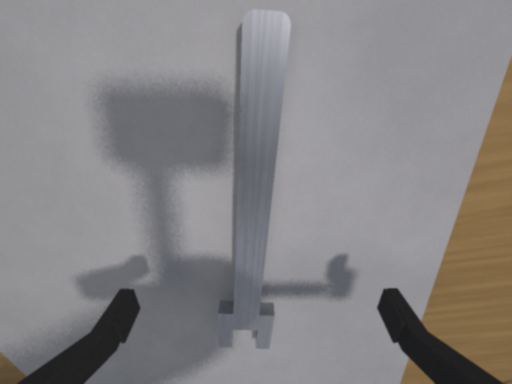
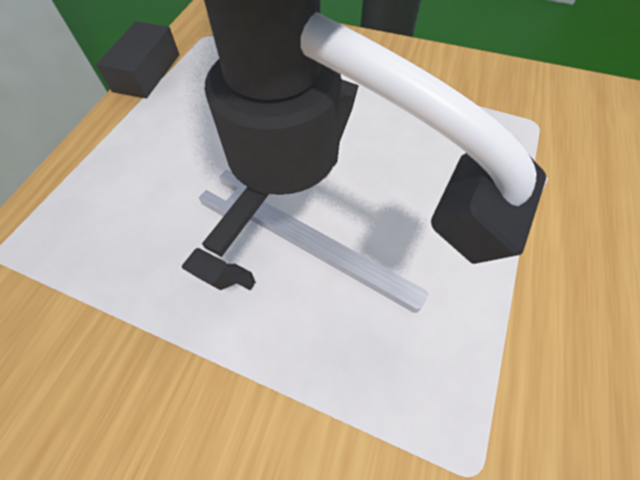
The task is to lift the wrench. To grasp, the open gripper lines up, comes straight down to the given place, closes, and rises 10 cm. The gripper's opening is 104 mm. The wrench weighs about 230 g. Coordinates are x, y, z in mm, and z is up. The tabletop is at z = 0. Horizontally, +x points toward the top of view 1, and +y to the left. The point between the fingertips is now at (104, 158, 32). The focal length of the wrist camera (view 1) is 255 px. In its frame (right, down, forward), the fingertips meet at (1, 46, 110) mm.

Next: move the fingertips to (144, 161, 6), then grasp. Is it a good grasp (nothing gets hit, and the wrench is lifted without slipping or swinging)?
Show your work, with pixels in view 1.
Open fingertips: (133, 186) and (368, 185)
Their height above the table: 6 mm
Way in: clear.
The fingers overlap it by 3 mm from their tips.
Width at the pads: 15 mm
Once gripped, the pads press on it head-on.
Weight: about 230 g
Center of mass: (250, 248), 37 mm horizontally from the middle of where it's gripped
The pads can hold that.
Answer: Yes

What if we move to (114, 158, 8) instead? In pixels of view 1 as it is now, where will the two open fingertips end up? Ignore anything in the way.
(153, 243) and (363, 242)

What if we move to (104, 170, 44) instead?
(95, 322) and (360, 322)

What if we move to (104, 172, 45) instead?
(89, 324) and (356, 324)

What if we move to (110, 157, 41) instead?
(126, 308) and (394, 308)
